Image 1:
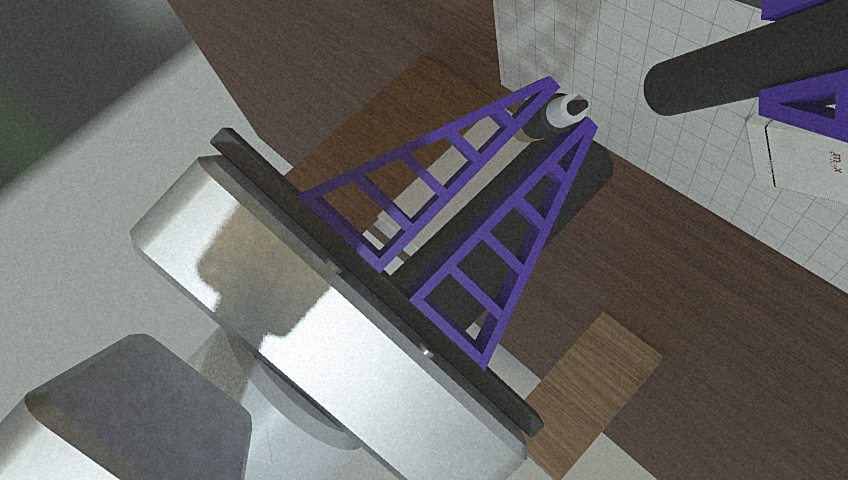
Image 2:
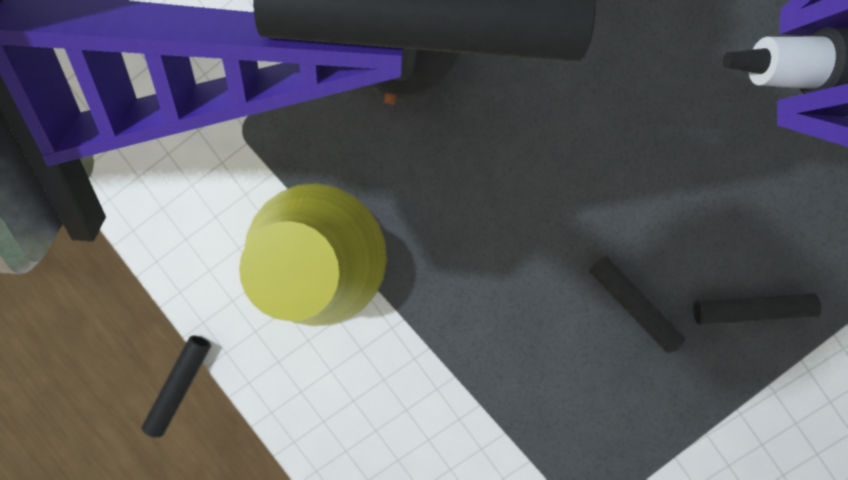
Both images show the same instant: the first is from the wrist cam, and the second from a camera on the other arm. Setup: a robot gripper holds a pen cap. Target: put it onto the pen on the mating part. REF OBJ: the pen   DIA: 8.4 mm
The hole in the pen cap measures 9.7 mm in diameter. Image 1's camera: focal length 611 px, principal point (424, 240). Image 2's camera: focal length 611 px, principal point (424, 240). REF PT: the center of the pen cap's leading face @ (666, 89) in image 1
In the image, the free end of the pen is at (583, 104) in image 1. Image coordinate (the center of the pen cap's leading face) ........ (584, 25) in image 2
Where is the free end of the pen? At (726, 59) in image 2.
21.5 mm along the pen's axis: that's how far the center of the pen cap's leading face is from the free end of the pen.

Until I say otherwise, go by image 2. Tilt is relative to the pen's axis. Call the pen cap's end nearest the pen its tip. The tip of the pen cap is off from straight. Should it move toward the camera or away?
away
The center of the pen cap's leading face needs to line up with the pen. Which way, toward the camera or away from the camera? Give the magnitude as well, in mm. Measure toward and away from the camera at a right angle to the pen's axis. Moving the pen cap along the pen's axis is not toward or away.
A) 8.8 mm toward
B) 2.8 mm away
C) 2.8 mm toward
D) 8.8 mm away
A
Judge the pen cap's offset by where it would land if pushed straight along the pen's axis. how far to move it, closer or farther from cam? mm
closer, 8.8 mm
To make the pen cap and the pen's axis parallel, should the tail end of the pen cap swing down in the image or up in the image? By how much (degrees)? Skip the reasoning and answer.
down, 2°
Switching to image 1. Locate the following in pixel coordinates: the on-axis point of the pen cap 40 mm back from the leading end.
(825, 43)
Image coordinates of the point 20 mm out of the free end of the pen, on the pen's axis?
(621, 90)
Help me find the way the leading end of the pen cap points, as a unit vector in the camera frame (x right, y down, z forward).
[-0.26, -0.06, 0.96]
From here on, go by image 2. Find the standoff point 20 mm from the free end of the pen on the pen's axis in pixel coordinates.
(609, 55)
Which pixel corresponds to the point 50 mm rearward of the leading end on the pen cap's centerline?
(292, 2)
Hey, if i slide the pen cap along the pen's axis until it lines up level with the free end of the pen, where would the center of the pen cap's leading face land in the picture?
(703, 30)
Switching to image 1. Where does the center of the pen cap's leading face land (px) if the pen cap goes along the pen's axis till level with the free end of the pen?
(620, 103)
